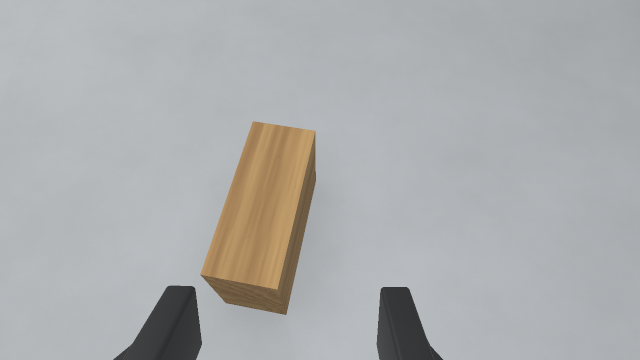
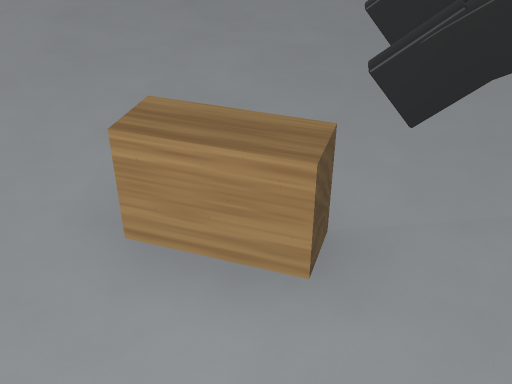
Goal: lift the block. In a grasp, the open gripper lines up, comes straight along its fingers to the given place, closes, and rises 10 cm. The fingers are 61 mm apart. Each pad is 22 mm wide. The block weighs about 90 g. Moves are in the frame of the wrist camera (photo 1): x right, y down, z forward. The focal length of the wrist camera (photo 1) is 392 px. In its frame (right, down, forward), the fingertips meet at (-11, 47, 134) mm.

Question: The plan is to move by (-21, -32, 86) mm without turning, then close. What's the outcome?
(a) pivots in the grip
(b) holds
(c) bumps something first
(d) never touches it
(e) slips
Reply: b
